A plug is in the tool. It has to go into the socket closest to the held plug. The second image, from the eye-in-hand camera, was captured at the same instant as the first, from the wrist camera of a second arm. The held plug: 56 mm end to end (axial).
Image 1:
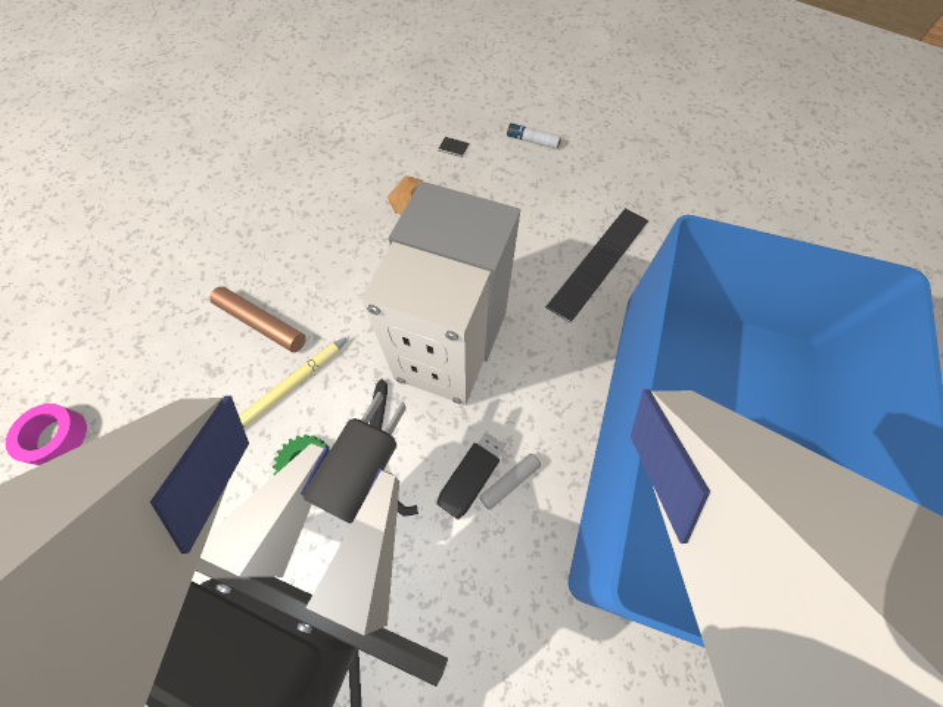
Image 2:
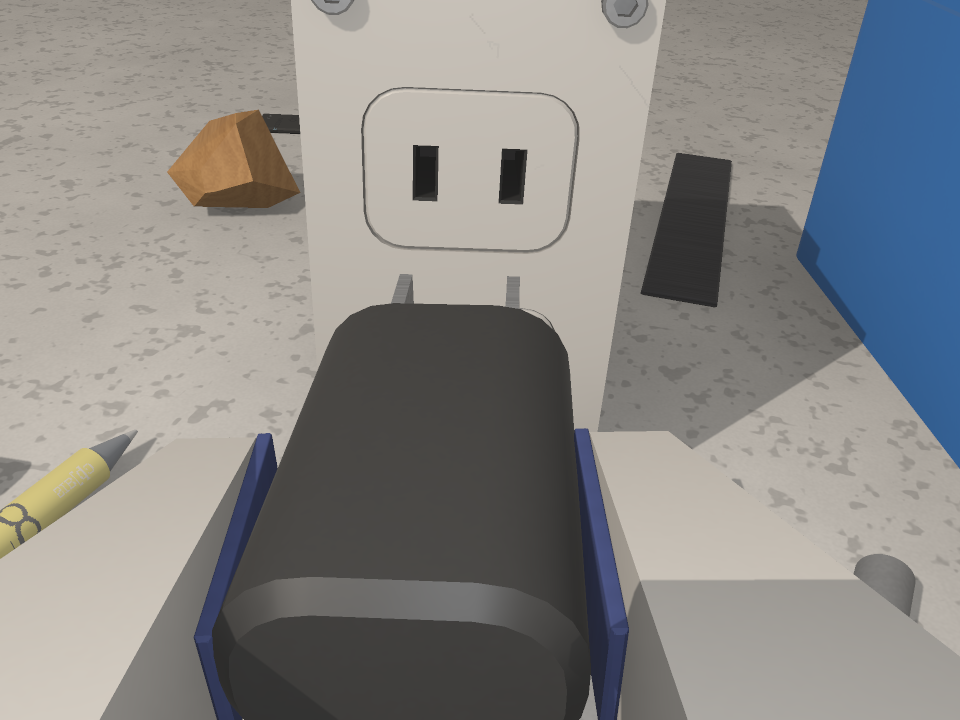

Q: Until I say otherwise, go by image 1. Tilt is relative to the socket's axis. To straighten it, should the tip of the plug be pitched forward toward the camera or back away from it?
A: The tip should be pitched forward toward the camera.

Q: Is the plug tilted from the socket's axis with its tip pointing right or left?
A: right

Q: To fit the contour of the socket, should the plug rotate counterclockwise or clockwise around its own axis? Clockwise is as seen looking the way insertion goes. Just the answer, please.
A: clockwise

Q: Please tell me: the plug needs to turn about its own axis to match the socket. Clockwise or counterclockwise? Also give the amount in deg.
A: clockwise, 3°

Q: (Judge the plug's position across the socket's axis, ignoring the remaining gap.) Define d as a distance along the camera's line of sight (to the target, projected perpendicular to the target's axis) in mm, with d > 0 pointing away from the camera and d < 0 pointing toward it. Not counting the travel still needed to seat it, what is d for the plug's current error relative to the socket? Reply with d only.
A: 4.0

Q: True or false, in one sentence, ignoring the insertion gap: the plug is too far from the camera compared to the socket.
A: True, it is too far from the camera.

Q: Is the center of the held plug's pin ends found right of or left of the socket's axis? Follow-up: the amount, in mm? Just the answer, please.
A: 0.0 mm

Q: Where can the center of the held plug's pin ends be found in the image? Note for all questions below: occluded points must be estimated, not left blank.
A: [392, 399]

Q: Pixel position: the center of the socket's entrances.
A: [418, 345]

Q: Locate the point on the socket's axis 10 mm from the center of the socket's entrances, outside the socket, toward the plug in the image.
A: [409, 363]

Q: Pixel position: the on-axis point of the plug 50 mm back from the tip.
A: [335, 497]

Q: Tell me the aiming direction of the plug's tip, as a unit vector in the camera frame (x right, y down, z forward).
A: [0.42, -0.80, 0.43]

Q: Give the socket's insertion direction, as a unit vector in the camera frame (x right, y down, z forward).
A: [0.35, -0.85, 0.39]

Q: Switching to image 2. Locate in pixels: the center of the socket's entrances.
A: [469, 175]

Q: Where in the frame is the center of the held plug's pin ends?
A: [460, 297]

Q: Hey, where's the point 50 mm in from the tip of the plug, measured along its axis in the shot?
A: [409, 619]

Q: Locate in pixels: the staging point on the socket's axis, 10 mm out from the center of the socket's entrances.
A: [469, 203]

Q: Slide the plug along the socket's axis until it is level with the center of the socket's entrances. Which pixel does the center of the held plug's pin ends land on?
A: [460, 199]

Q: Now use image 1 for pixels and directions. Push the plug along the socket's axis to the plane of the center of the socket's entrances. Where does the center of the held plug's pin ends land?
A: [416, 348]
